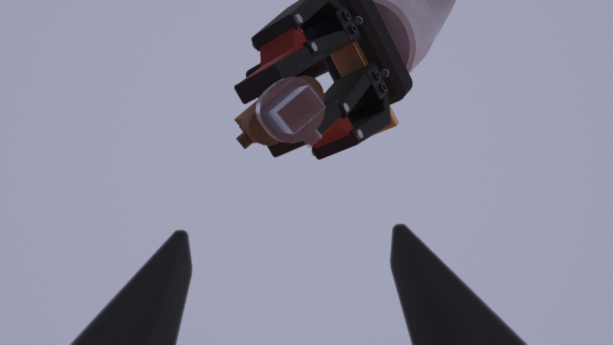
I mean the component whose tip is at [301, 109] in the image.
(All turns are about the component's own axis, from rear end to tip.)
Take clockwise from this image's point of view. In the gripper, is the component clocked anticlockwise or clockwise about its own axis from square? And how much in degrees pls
Anticlockwise, 10°
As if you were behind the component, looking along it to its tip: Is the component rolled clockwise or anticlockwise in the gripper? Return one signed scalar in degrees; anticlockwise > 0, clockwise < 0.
-10
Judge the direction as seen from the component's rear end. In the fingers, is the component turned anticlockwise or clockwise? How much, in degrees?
Clockwise, 10°
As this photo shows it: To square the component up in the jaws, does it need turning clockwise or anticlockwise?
Clockwise
